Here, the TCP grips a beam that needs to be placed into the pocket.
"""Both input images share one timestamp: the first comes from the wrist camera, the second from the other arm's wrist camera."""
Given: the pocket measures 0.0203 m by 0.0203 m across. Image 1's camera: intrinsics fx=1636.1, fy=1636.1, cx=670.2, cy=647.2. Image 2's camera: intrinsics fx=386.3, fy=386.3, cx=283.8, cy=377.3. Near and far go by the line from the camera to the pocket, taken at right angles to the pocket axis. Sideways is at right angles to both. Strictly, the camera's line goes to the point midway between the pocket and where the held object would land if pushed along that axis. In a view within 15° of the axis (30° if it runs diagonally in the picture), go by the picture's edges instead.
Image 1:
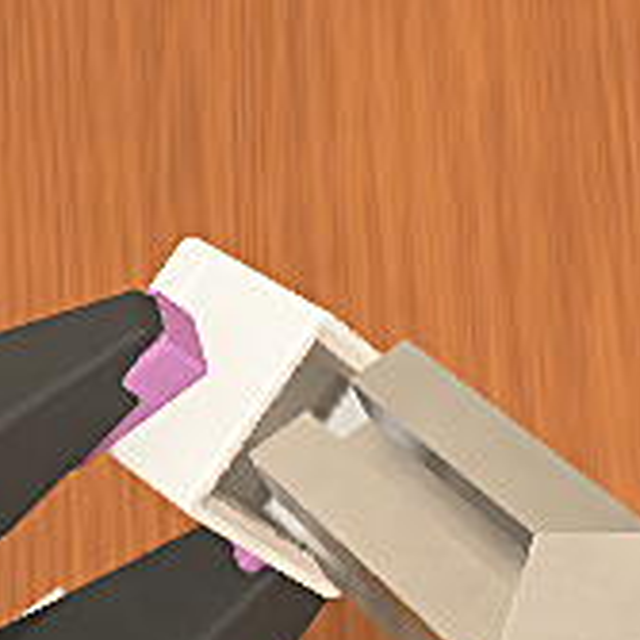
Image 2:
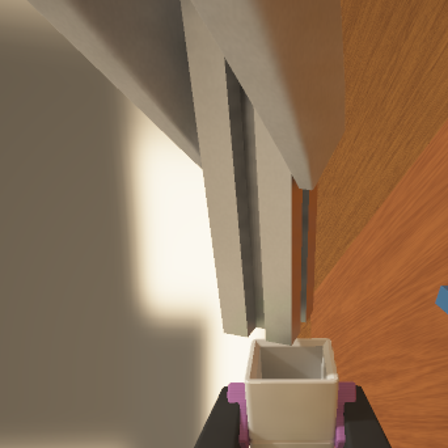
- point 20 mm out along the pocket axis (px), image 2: (291, 294)

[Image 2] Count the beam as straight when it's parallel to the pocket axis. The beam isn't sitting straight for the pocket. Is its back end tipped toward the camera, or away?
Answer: Toward

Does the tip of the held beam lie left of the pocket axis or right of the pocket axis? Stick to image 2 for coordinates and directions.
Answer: left

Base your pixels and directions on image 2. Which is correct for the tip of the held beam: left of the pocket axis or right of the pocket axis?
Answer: left
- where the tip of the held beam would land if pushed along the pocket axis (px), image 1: (306, 424)

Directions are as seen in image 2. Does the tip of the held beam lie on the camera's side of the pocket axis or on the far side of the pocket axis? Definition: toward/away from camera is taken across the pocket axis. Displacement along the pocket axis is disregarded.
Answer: far side

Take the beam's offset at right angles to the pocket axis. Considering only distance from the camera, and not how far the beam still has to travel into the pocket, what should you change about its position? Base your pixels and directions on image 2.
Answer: Move it closer to the camera
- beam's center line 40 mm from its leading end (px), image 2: (263, 166)
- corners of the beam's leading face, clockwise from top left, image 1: (247, 453), (405, 338), (469, 469), (326, 579)
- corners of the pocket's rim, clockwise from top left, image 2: (259, 342), (322, 341), (328, 375), (255, 376)
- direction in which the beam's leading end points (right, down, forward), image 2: [0.01, 0.78, 0.62]
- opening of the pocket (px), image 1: (331, 464)
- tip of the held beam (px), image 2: (270, 321)
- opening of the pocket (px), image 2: (291, 357)
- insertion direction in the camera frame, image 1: [-0.68, -0.44, 0.58]
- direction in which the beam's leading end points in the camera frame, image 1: [-0.63, -0.52, 0.58]

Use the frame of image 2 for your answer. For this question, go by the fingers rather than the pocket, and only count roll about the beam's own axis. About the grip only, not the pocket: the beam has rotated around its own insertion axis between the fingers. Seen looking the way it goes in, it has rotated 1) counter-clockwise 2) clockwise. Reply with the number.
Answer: 1

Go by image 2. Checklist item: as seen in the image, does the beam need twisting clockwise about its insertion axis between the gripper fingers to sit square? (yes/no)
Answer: Yes
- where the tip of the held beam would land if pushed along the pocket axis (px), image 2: (271, 354)

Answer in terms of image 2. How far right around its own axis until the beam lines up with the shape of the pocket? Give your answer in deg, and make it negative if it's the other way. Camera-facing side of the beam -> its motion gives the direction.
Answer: 19

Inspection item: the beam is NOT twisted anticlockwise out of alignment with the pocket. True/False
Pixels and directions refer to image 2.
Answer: True
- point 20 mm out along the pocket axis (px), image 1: (438, 535)

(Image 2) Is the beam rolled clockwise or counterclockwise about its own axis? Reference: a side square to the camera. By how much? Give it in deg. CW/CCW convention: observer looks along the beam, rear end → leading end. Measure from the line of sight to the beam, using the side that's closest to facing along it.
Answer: clockwise, 23 degrees
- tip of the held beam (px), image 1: (365, 462)

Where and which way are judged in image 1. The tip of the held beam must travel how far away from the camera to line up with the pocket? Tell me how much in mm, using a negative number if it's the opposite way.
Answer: 6.0

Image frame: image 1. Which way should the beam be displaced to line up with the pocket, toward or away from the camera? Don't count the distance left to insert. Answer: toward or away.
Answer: away
